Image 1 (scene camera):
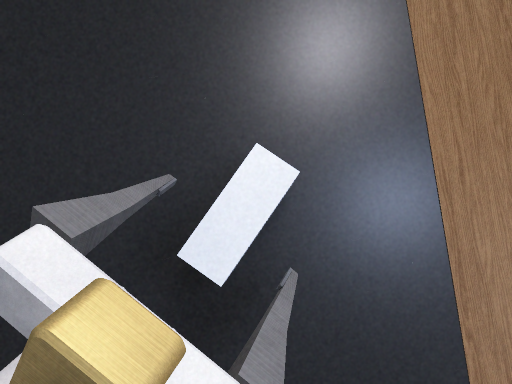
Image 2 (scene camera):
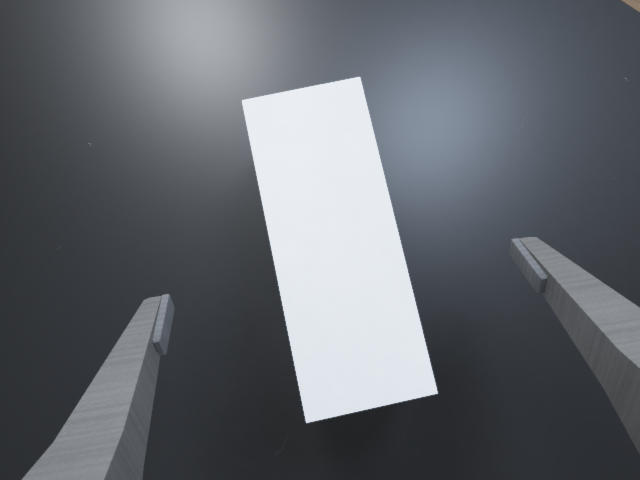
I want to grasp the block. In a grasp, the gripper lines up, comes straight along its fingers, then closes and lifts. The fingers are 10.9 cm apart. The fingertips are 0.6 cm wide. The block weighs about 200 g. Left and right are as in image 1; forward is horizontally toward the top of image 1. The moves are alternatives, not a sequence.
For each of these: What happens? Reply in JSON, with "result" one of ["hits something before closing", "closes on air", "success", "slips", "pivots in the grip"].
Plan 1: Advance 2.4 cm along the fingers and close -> {"result": "success"}
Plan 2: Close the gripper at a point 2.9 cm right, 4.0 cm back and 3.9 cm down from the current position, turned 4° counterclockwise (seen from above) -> {"result": "hits something before closing"}
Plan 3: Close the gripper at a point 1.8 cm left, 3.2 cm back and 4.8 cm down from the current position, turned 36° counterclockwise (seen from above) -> {"result": "hits something before closing"}
